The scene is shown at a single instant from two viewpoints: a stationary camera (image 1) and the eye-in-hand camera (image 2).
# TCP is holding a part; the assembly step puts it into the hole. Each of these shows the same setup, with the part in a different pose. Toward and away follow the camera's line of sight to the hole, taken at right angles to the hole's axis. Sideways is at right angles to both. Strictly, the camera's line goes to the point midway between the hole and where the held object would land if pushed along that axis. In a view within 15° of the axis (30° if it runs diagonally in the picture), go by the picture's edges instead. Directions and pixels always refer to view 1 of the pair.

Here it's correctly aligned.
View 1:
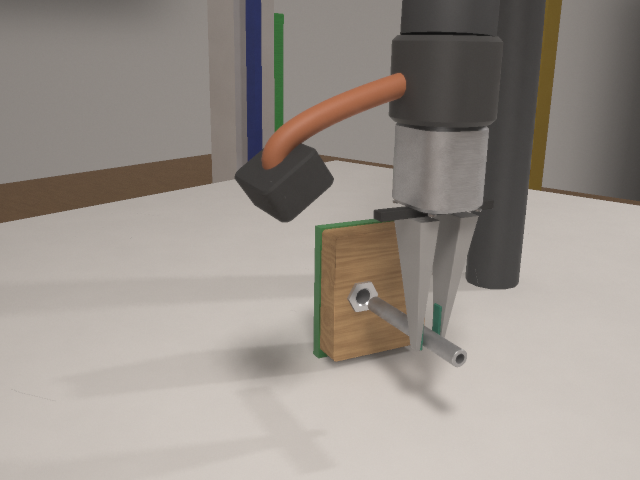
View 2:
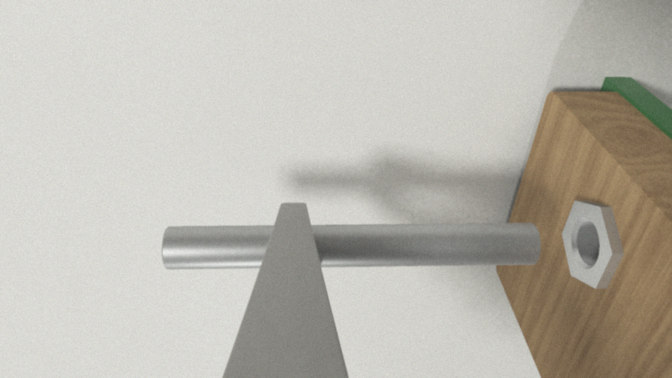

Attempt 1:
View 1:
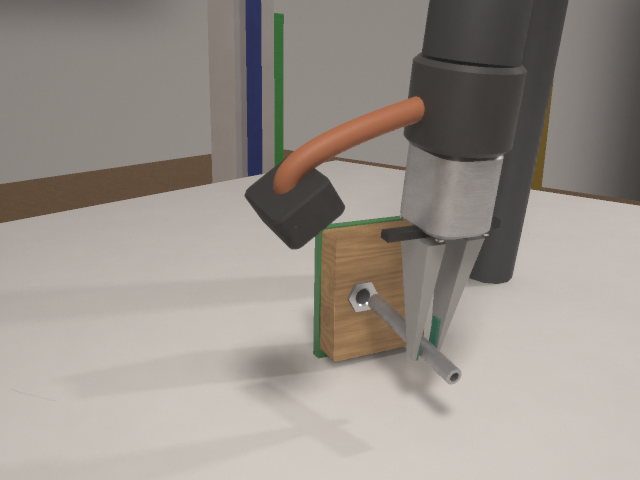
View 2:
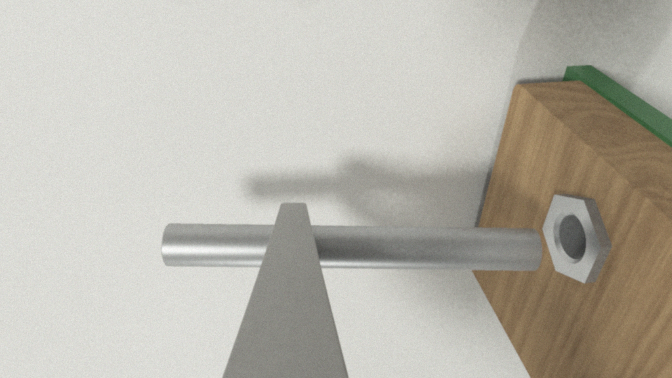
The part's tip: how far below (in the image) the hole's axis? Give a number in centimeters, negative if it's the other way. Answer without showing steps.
-0.19
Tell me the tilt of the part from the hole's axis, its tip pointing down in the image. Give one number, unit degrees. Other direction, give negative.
-8
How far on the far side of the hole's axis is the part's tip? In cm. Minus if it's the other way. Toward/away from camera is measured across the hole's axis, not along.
0.26
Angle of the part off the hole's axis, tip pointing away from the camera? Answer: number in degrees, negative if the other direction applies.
-5
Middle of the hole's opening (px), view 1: [363, 297]
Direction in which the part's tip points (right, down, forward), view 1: [-0.45, -0.41, 0.80]

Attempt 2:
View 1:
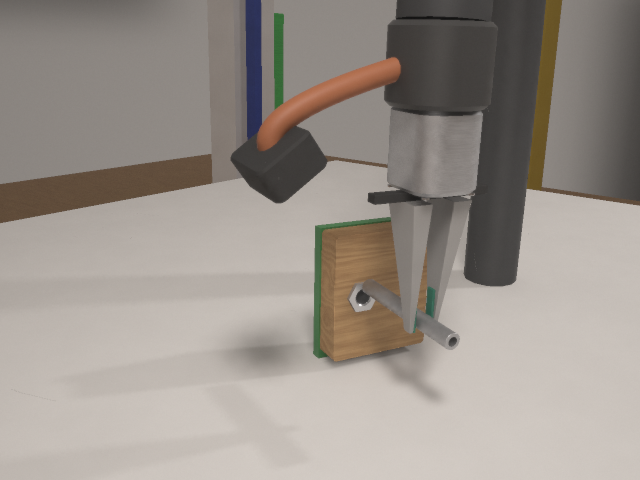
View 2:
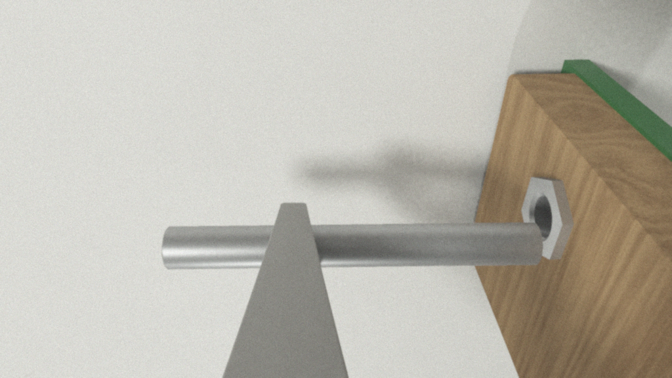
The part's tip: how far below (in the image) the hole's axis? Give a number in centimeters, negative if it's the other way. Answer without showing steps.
-0.92
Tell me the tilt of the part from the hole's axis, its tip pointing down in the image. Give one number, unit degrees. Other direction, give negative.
-2
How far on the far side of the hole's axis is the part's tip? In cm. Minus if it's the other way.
-0.60
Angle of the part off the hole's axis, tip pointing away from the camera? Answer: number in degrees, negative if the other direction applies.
-2
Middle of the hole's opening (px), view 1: [363, 297]
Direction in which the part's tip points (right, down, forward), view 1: [-0.46, -0.29, 0.84]

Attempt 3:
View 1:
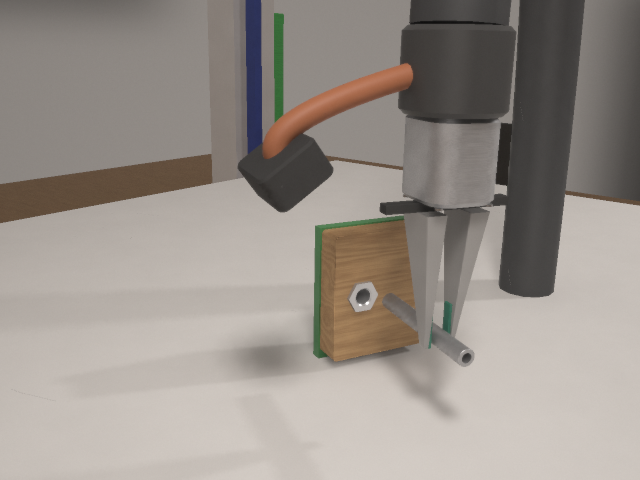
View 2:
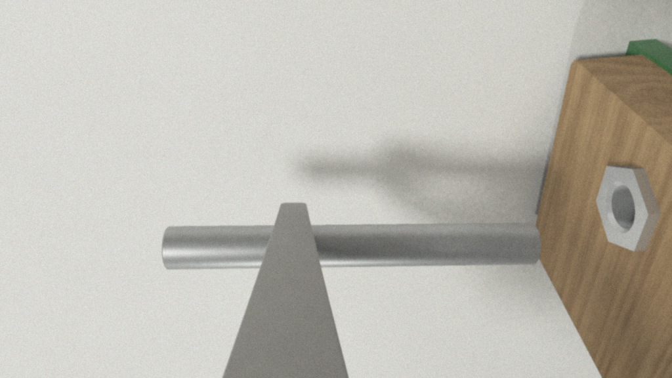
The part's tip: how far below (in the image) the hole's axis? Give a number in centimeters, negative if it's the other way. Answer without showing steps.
-0.80
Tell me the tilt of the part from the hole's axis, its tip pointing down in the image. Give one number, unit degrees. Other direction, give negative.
-3
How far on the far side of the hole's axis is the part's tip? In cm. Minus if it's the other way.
0.18
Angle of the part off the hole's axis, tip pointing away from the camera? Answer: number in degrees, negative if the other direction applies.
5
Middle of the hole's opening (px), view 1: [363, 297]
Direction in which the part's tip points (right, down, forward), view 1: [-0.37, -0.26, 0.89]

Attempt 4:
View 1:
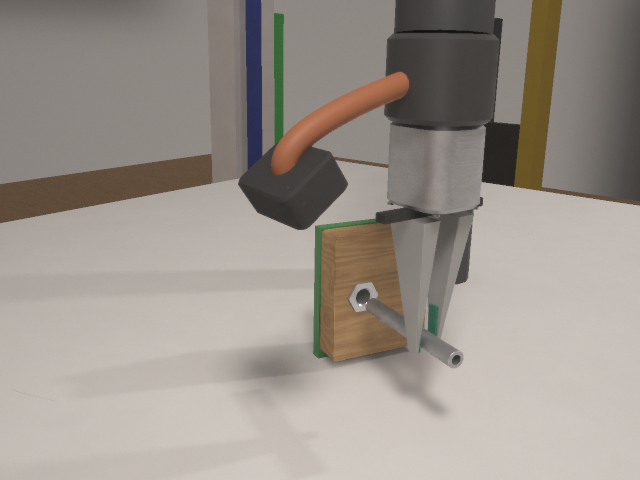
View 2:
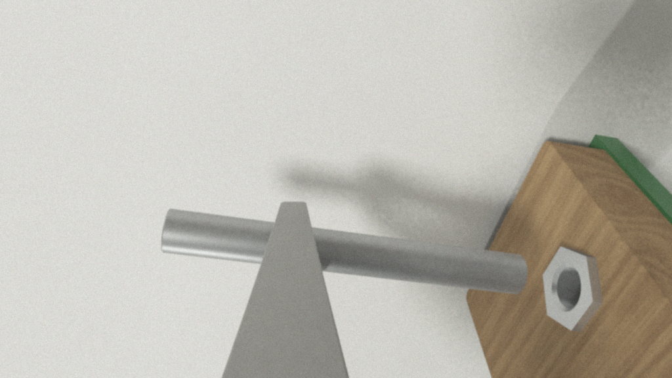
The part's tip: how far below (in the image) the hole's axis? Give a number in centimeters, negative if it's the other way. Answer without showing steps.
0.17
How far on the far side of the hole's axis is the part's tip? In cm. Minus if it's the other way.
-0.26
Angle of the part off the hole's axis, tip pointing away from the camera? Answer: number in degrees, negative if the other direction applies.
1
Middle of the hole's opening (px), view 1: [363, 297]
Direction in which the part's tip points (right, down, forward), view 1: [-0.45, -0.25, 0.86]

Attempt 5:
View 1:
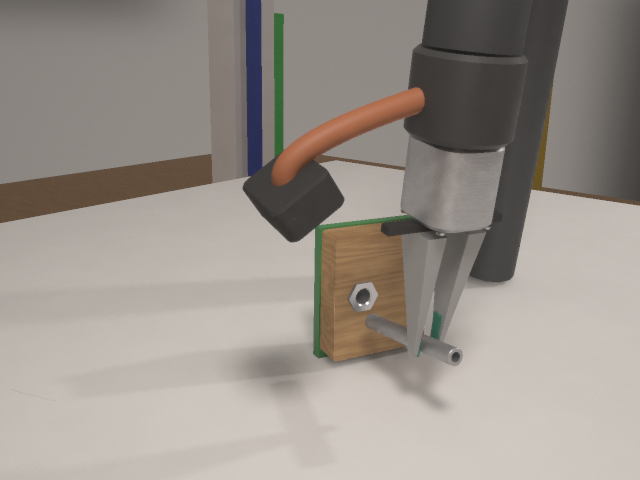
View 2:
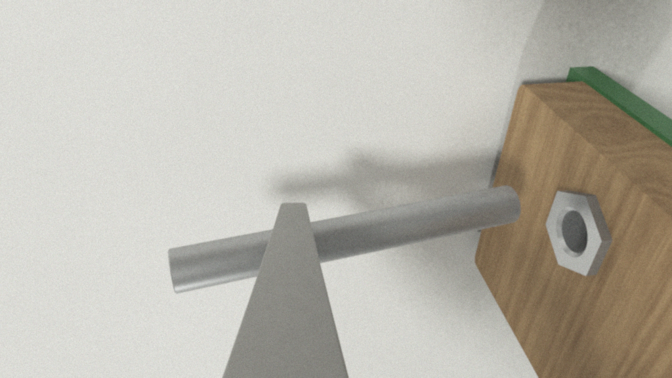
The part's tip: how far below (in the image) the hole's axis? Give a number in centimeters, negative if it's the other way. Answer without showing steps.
1.21
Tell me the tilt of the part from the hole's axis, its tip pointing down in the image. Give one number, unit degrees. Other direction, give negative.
6
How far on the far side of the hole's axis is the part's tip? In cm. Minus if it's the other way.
0.94
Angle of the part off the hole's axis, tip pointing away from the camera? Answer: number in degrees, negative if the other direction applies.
5
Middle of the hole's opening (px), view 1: [363, 297]
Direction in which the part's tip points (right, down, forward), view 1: [-0.46, -0.12, 0.88]
